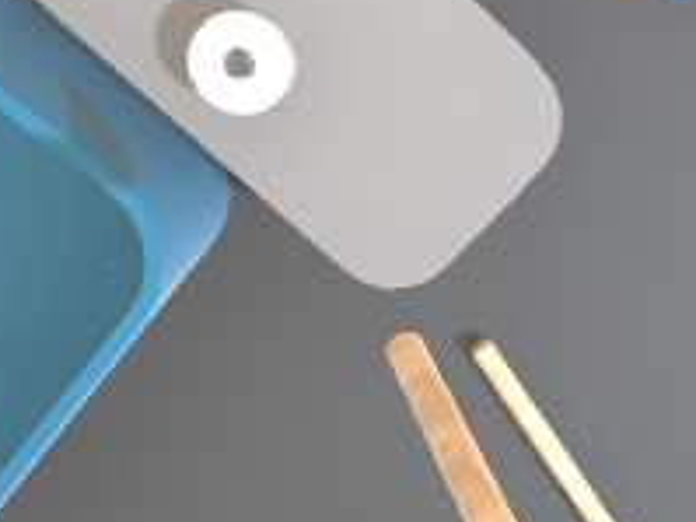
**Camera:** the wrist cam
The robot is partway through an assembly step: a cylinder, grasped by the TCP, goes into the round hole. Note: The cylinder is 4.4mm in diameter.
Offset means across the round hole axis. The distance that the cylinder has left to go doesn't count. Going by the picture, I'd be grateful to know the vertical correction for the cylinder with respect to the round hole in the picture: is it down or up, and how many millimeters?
Up, 29.3 mm
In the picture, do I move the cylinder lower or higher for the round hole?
Move it higher in the picture.
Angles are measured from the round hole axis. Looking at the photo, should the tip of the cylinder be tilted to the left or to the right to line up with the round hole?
To the right.
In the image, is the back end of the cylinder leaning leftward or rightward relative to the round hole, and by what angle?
Rightward, 19°
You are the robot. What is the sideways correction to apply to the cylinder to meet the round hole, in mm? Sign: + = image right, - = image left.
-25.8 mm
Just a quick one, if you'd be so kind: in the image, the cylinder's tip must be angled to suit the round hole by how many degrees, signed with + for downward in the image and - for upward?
+16°
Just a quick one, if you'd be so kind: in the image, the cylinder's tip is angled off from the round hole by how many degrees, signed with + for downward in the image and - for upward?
-16°
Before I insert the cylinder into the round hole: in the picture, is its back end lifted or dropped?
Dropped
